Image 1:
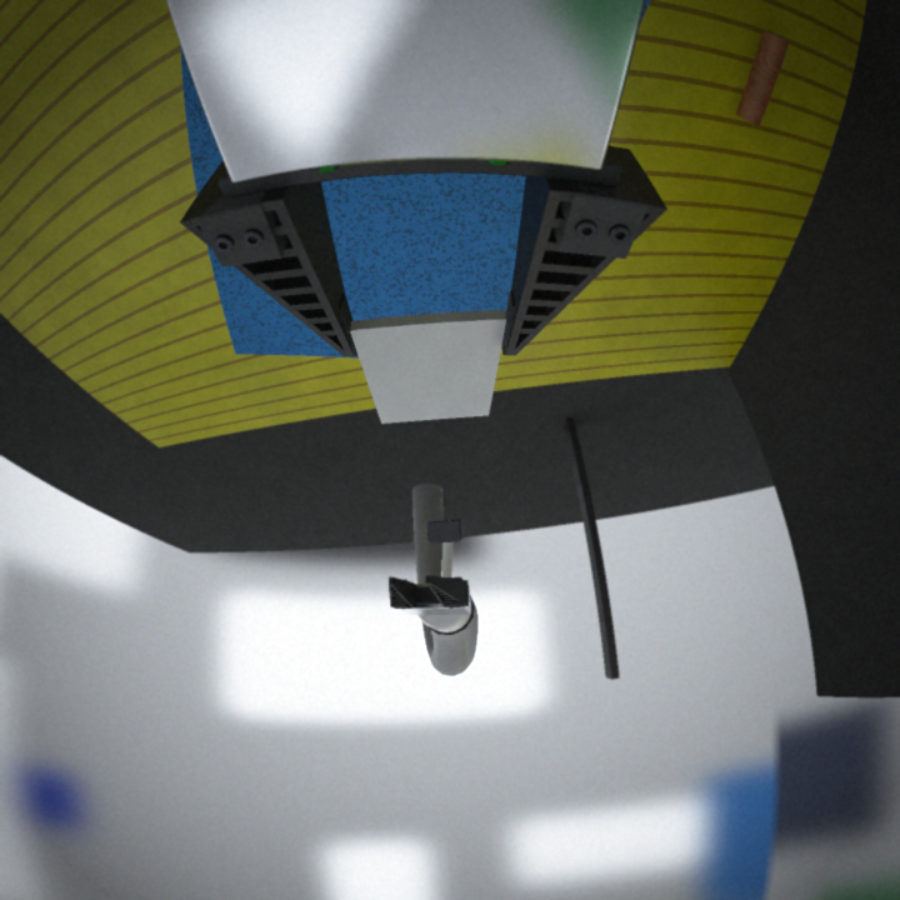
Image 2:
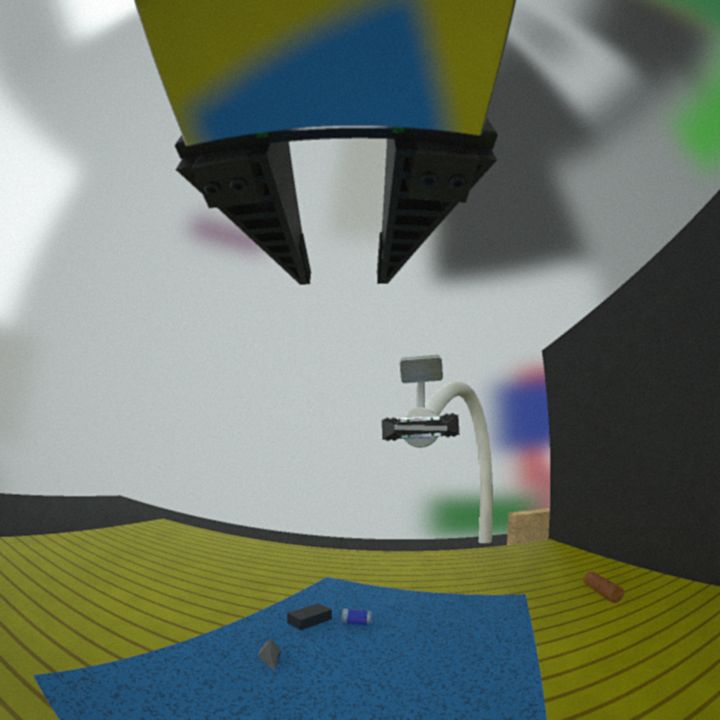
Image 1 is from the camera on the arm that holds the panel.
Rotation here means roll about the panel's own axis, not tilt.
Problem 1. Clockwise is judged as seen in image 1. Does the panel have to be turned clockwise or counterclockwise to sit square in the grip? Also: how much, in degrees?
4.7° clockwise

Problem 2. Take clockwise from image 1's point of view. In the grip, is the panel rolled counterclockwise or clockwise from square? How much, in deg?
4.7° counterclockwise

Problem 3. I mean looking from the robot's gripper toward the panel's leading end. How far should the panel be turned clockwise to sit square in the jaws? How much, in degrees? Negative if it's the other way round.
4.7
